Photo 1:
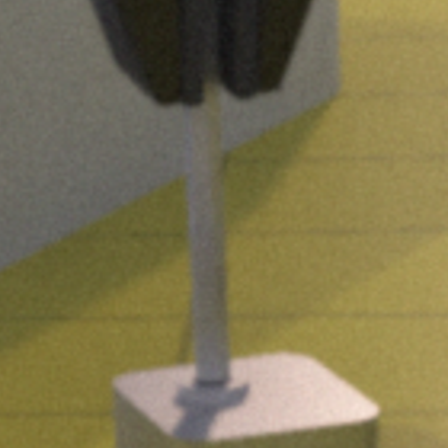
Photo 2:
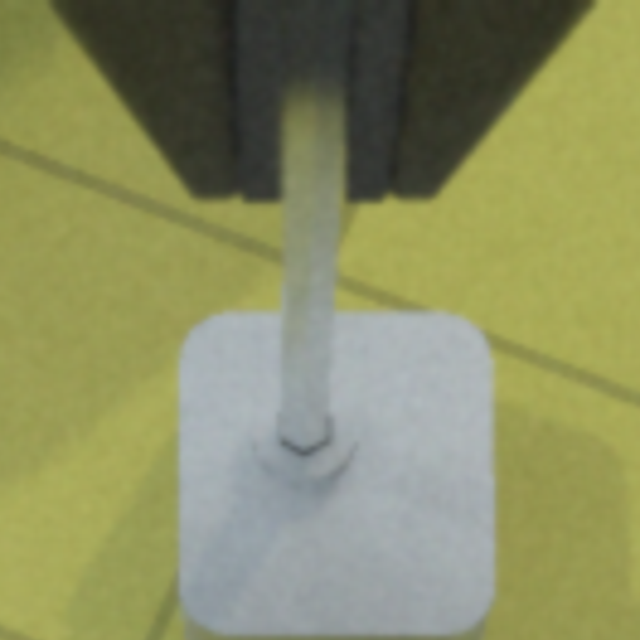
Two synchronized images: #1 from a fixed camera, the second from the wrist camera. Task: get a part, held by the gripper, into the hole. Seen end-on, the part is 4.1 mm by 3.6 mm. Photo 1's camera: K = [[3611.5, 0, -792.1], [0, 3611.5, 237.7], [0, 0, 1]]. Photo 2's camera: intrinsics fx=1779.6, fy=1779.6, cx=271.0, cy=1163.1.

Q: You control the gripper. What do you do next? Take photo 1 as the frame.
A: It's lined up and straight, so push it straight in.
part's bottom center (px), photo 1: (212, 378)
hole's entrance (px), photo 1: (213, 379)
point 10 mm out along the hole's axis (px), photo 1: (210, 299)
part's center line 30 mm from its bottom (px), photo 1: (203, 135)
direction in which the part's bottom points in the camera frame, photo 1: [0.11, 0.96, 0.26]
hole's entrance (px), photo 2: (304, 428)
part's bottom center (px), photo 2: (304, 427)
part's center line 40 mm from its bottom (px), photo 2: (315, 47)
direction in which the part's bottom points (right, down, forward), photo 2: [0.00, 0.12, 0.99]
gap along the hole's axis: 0 mm
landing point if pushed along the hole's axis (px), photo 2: (304, 428)
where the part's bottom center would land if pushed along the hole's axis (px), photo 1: (213, 379)
